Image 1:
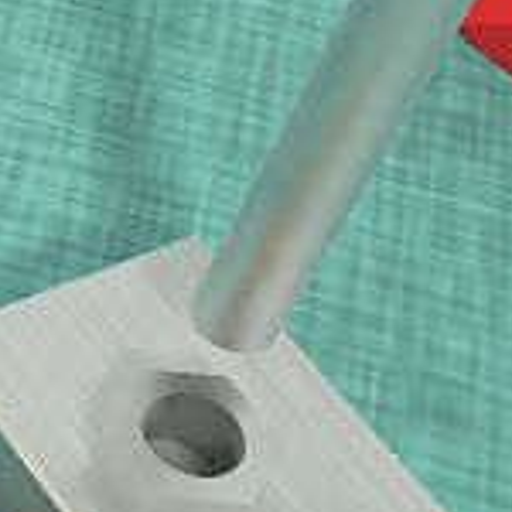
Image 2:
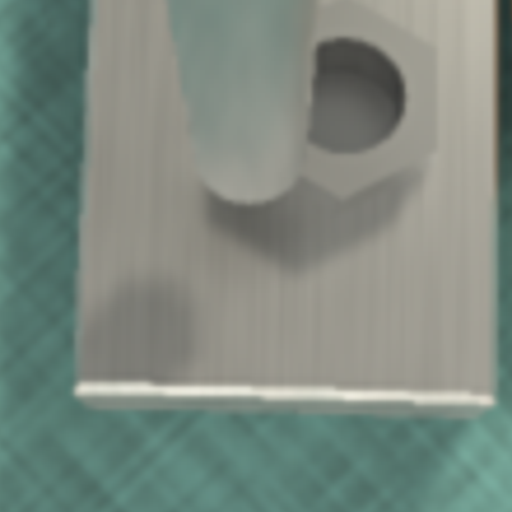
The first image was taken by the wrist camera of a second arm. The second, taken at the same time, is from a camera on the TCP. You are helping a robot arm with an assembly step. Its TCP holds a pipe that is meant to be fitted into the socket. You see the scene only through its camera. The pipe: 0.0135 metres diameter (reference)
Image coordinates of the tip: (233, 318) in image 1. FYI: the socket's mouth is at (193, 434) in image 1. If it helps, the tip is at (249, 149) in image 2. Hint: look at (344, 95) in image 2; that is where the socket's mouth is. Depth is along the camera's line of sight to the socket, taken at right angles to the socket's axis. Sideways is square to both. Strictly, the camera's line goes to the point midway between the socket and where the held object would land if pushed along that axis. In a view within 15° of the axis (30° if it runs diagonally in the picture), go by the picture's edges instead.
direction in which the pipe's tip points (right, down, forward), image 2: [-0.01, -0.01, 1.00]
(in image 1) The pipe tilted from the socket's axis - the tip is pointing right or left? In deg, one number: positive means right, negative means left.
-1
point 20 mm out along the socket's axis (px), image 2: (355, 45)
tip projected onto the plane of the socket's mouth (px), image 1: (212, 359)
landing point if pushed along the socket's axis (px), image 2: (249, 171)
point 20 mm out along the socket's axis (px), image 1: (234, 358)
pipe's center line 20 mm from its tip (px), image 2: (247, 99)
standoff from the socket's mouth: 10.9 mm
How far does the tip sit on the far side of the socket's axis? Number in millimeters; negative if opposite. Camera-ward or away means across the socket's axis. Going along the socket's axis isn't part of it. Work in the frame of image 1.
+15.5
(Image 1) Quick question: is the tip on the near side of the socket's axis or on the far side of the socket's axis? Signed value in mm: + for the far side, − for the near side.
+15.5
